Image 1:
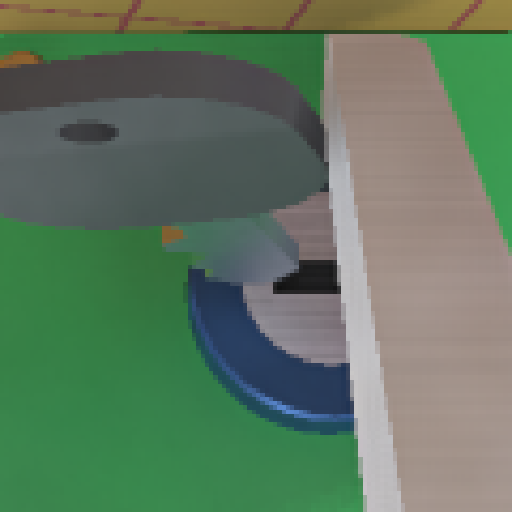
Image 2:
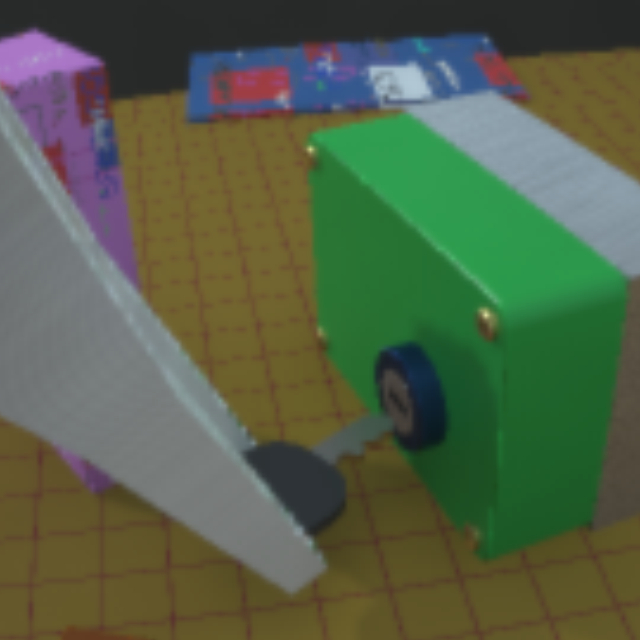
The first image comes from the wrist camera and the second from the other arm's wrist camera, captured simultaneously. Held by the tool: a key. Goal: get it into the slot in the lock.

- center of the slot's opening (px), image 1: [327, 276]
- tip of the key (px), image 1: [257, 270]
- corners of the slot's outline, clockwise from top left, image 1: [272, 259], [381, 259], [383, 293], [273, 293]
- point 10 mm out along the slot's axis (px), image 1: [338, 243]
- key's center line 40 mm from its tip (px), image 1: [83, 105]
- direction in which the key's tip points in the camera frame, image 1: [0.33, 0.47, 0.82]
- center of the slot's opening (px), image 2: [397, 401]
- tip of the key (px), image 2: [389, 420]
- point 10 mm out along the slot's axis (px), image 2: [354, 414]
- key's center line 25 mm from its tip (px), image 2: [298, 479]
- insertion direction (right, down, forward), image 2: [0.95, -0.26, 0.16]
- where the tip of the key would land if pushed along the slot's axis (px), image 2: [410, 414]
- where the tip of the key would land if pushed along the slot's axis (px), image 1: [254, 285]

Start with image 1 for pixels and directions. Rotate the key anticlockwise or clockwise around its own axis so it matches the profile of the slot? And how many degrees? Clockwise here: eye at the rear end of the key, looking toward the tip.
anticlockwise, 0.1°

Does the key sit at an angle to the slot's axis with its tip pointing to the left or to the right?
right

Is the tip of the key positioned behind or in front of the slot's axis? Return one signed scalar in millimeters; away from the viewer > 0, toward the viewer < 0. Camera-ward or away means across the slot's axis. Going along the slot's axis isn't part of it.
-3

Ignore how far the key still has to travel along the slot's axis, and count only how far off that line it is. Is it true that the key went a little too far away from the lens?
No

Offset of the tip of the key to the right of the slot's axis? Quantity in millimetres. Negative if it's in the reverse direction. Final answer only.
-6

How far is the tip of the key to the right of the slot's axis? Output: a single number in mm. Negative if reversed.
-6

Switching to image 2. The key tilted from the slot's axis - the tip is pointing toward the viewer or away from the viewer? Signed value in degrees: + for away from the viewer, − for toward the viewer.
14.4

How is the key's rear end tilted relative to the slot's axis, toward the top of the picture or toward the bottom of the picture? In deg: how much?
down, 13.5°

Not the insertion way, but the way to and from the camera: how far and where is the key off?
5 mm too close to the camera

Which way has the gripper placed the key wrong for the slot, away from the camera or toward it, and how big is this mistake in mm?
Toward the camera, 5 mm.
